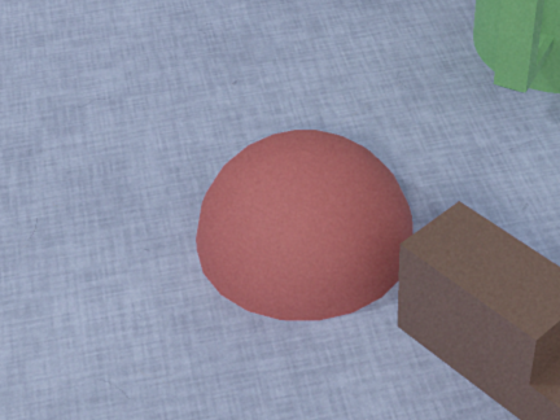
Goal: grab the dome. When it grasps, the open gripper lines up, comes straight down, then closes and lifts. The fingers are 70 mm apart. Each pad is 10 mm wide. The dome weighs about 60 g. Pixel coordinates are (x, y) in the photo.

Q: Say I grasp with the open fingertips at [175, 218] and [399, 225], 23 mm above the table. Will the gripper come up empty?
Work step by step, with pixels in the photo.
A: Way in: clear.
The fingers overlap it by 11 mm from their tips.
They meet a corner or a slope.
That's too steep for friction to hold.
Answer: Yes
